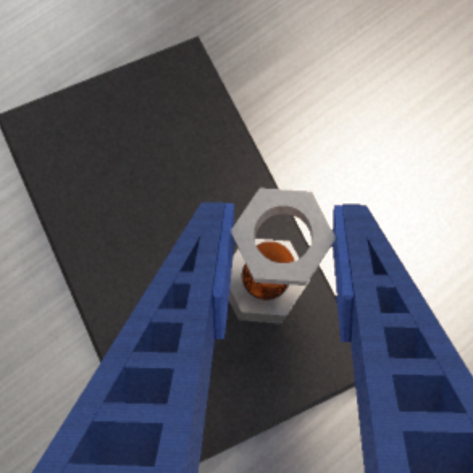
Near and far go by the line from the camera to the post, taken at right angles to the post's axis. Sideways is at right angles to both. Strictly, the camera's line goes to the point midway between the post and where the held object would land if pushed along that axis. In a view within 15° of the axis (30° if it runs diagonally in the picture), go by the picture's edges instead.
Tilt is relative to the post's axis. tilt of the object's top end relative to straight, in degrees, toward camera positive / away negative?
+11°

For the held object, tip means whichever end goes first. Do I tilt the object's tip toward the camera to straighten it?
Yes.

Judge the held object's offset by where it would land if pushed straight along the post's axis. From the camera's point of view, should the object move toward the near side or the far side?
Toward the near side.

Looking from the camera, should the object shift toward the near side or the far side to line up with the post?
Near side
